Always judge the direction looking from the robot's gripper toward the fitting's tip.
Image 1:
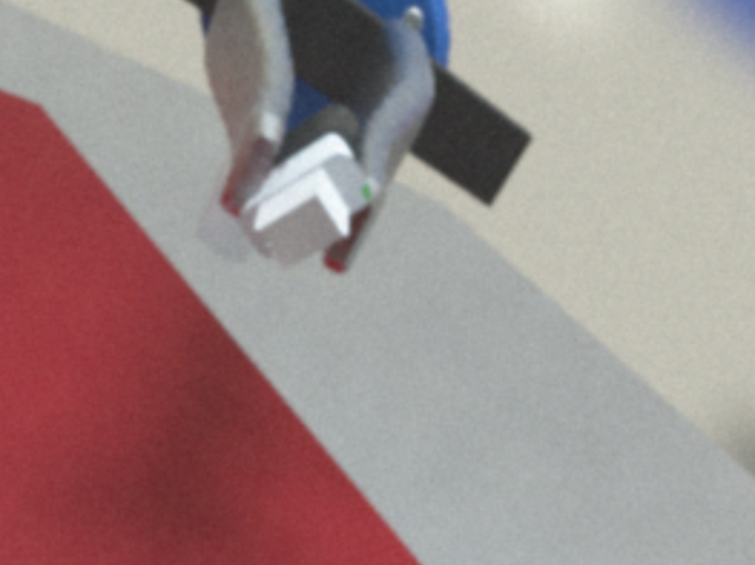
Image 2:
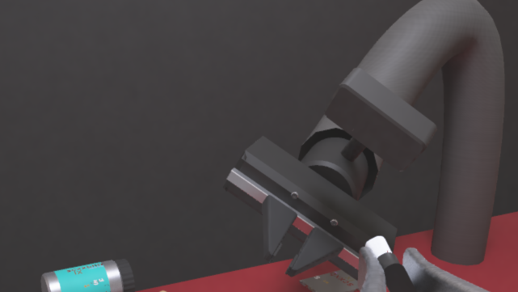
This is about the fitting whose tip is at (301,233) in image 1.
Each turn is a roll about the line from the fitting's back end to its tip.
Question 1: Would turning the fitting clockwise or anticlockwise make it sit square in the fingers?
clockwise

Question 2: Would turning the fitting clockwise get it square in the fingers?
yes
